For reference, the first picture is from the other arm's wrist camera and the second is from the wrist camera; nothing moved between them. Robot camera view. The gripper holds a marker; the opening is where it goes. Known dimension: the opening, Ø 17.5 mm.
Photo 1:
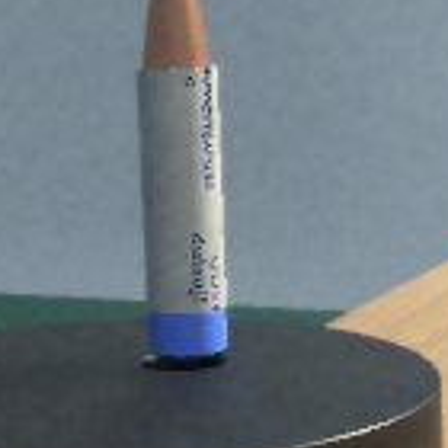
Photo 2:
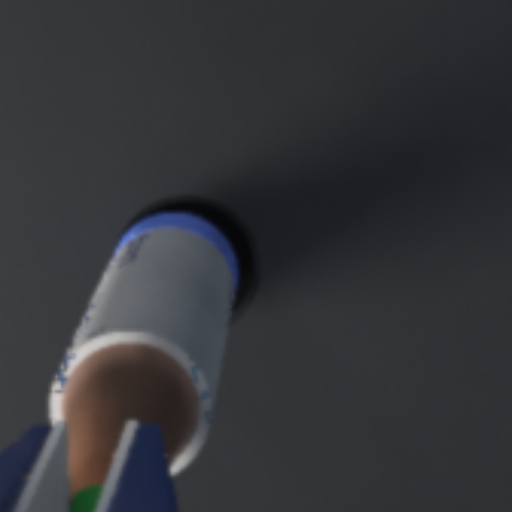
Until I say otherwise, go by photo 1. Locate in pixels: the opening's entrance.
[181, 361]
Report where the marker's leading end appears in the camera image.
[188, 352]
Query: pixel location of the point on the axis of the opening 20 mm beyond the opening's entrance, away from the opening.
[177, 266]
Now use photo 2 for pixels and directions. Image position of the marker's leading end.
[175, 272]
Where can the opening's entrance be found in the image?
[187, 267]
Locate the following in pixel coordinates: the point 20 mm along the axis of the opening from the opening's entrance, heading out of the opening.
[175, 304]
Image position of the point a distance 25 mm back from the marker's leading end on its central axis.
[159, 322]
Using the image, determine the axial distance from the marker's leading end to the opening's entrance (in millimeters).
1.7
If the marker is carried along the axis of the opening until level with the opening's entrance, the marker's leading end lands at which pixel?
[176, 269]
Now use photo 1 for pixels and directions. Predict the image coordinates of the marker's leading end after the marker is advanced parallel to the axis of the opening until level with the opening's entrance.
[188, 360]
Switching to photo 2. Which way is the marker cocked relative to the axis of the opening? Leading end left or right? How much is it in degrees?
0°
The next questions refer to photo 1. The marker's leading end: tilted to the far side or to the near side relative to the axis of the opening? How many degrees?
1° to the near side
